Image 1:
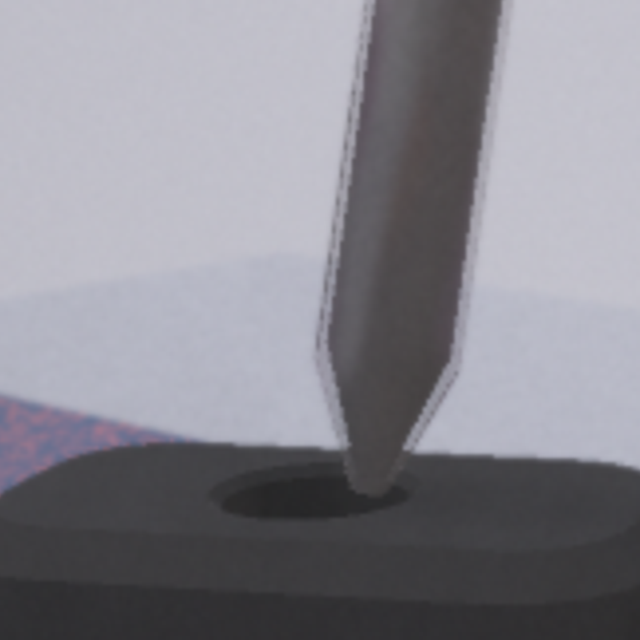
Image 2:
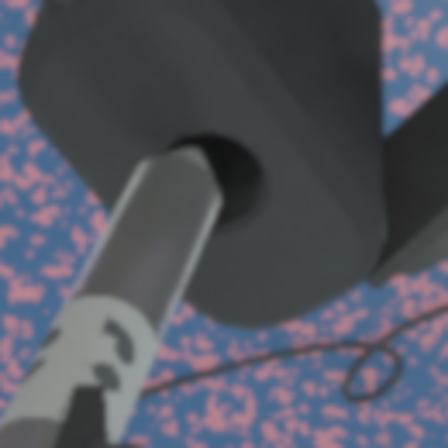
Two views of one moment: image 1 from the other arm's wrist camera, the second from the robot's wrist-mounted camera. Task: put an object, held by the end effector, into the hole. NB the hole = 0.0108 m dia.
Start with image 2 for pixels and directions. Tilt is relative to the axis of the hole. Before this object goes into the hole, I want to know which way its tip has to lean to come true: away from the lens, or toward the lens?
Toward the lens
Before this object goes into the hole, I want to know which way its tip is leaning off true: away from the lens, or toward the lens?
Away from the lens
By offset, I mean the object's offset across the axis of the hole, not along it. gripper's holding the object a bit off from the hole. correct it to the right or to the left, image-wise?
to the right
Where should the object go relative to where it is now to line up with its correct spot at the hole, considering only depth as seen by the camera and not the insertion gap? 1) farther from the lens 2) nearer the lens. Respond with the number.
1
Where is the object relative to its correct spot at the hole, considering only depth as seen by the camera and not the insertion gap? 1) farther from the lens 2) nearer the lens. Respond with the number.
2
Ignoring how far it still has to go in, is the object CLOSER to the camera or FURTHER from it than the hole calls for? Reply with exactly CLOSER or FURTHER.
CLOSER
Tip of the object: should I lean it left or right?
Left.
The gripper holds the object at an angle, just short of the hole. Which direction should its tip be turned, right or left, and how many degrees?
Left, 8 degrees
